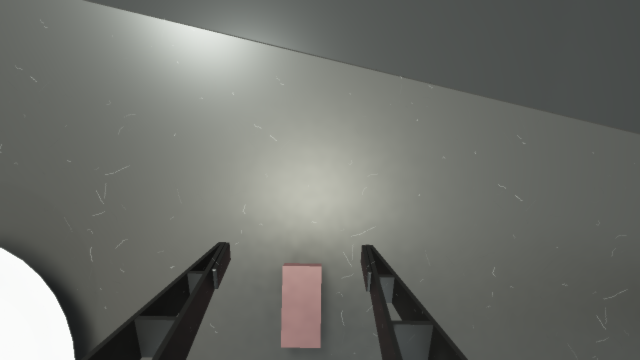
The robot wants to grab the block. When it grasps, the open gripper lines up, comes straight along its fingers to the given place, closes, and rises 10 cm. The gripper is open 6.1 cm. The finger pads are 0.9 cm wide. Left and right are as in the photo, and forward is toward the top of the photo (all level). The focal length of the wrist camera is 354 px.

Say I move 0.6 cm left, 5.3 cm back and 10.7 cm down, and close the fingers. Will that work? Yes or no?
Yes
